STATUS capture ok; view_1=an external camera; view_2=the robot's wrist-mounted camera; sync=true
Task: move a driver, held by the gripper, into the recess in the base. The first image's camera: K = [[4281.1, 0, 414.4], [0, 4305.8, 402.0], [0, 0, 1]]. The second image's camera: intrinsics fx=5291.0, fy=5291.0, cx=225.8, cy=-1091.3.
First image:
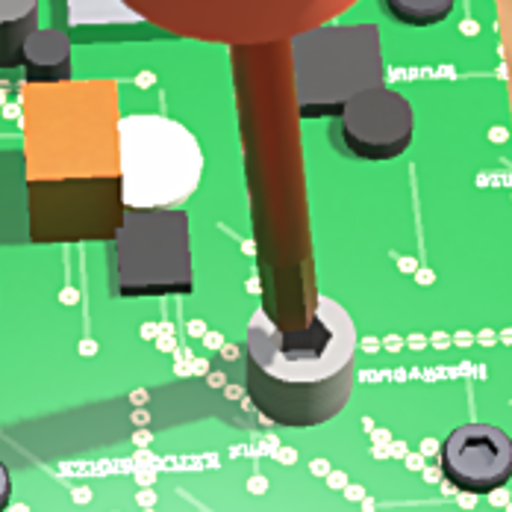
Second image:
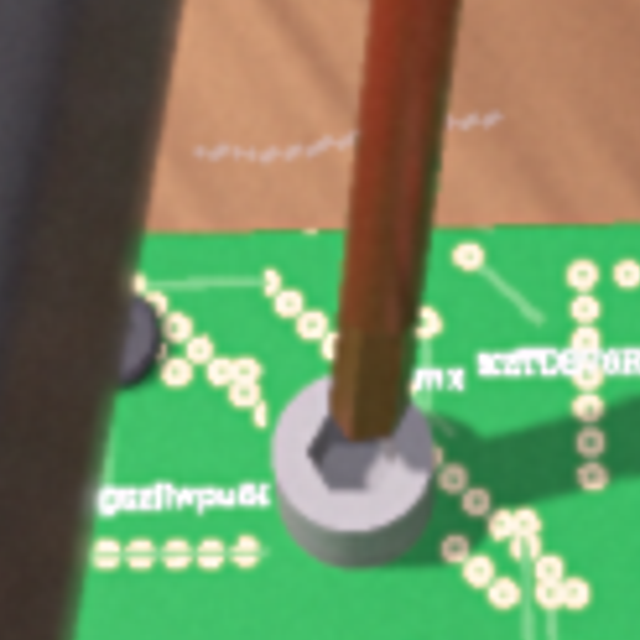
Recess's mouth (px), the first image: [301, 336]
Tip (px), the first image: [290, 310]
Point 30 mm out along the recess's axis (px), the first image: [312, 58]
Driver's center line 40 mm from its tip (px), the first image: [255, 7]
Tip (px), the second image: [368, 410]
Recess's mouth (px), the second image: [352, 451]
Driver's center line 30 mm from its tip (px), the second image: [410, 49]
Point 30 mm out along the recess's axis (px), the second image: [333, 199]
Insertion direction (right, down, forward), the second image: [0.04, 0.58, 0.82]
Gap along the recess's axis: 3.9 mm
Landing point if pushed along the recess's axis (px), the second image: [370, 440]
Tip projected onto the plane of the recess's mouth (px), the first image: [289, 343]
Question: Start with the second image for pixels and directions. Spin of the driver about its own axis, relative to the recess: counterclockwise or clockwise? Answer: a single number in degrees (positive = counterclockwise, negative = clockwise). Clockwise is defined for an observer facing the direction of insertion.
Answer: 2
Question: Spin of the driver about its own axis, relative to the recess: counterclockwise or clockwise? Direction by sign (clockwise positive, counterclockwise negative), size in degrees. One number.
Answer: -2
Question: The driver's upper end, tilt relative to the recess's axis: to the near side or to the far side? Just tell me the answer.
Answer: Far side
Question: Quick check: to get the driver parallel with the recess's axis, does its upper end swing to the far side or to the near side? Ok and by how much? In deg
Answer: Near side, 8°
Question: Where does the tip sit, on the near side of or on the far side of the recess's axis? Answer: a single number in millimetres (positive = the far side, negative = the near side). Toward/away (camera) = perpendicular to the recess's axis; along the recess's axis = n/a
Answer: 0.5
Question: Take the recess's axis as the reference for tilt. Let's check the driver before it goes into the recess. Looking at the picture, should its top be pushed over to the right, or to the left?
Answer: Left
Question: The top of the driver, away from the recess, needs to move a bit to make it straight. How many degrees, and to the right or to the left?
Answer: 5° to the left
